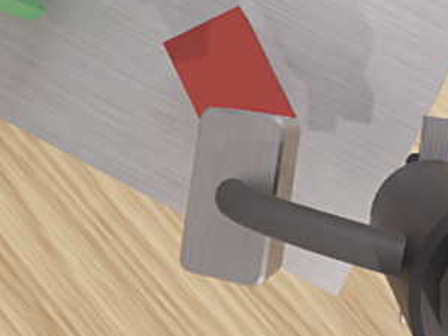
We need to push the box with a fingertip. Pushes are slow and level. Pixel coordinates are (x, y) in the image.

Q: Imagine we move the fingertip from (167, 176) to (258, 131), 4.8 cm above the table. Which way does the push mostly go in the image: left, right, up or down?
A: right

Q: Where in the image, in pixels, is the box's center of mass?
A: (234, 82)

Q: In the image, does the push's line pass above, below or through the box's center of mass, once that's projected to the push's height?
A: Below it

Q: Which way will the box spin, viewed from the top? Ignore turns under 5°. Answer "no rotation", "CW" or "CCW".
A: CCW
